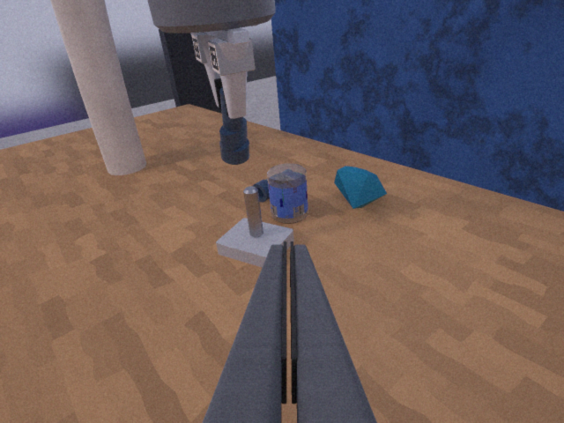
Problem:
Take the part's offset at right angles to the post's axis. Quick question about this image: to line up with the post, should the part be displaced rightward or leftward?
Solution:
It should be displaced rightward.
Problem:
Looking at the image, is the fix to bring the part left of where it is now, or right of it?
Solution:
The fix is to bring it right.
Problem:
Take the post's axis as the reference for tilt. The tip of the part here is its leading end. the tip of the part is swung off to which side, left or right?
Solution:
left
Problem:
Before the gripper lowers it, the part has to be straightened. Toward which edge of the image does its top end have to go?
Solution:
Left
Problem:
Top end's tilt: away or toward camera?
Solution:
toward
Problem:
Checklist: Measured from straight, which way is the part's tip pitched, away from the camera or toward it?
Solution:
The tip is pitched 18° away from the camera.
